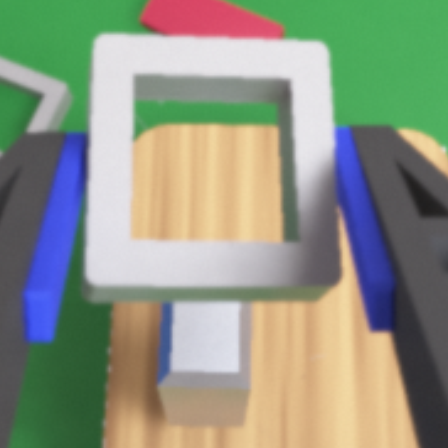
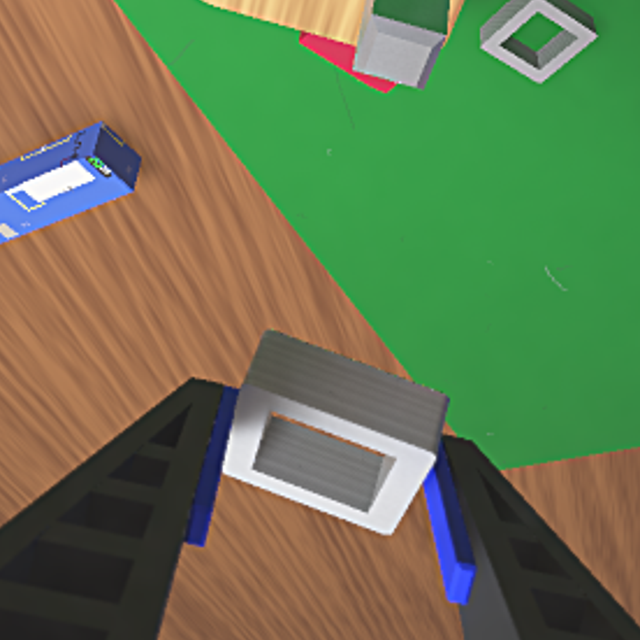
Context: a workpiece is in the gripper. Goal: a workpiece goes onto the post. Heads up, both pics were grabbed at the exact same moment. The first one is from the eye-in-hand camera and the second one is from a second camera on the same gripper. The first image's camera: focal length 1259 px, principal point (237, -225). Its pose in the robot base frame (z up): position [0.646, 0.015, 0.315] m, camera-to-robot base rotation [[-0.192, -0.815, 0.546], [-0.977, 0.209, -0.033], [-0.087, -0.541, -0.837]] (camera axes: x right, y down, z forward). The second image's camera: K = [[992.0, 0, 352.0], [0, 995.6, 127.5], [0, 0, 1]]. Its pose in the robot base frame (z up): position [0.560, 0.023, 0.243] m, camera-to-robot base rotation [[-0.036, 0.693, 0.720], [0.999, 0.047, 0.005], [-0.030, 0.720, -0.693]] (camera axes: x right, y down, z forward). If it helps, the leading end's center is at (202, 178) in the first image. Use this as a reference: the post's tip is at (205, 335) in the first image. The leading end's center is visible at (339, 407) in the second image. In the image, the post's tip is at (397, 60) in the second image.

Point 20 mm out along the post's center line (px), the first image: (204, 311)
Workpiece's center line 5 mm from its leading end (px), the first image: (209, 165)
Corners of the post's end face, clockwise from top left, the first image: (174, 299), (239, 300), (238, 372), (170, 370)
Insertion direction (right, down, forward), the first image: [-0.01, 0.54, 0.84]
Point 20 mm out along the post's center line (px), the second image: (385, 137)
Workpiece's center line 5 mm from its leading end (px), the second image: (328, 439)
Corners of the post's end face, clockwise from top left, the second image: (378, 32), (432, 47), (415, 87), (363, 72)
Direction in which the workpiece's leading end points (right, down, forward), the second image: [0.27, -0.66, 0.70]
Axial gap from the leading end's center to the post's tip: 67.8 mm
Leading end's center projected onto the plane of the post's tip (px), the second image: (389, 82)
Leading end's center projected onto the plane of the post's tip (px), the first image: (206, 295)
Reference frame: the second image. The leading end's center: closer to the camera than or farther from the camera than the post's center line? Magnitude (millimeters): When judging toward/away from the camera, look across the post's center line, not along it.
Farther, 5.6 mm
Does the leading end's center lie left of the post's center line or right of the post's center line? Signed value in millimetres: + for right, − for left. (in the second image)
-0.9
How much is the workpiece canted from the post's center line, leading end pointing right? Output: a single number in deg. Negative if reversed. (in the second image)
8.6
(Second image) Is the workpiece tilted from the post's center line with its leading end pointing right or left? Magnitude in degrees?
Right, 8.6°
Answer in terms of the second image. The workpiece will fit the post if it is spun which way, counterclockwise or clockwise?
clockwise
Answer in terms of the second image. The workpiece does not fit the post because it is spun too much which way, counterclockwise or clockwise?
counterclockwise
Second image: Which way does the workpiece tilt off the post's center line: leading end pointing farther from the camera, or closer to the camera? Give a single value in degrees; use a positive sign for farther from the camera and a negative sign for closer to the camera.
1.0
